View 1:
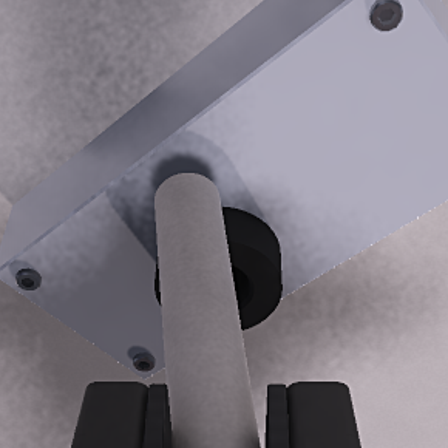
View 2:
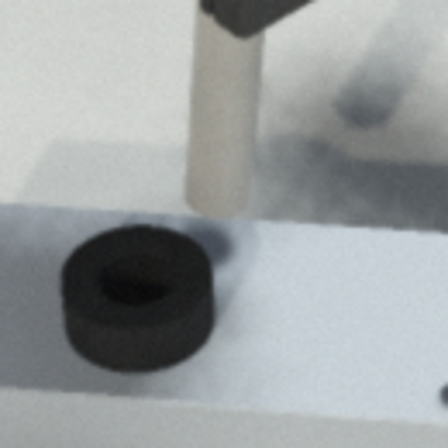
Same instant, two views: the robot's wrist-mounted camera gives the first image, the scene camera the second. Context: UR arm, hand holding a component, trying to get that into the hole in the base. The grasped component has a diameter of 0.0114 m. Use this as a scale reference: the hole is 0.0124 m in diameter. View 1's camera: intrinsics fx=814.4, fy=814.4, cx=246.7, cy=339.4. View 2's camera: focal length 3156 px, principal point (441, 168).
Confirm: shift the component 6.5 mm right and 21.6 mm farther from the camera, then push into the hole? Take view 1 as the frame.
No. Swing the component's tail end 6° left and 2° farther from the camera, pivoting on its leading end. Then make that move, and push it straight in.
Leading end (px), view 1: (187, 200)
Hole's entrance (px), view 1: (218, 289)
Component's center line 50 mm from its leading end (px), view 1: (212, 422)
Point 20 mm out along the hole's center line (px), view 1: (216, 366)
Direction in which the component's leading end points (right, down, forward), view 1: [-0.12, -0.70, 0.70]
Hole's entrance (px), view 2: (136, 276)
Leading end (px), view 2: (218, 194)
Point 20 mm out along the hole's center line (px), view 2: (128, 184)
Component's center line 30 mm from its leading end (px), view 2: (227, 64)
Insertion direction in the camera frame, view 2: [0.00, 0.75, 0.66]
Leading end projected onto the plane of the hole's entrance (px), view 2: (218, 198)
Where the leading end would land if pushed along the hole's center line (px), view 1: (187, 197)
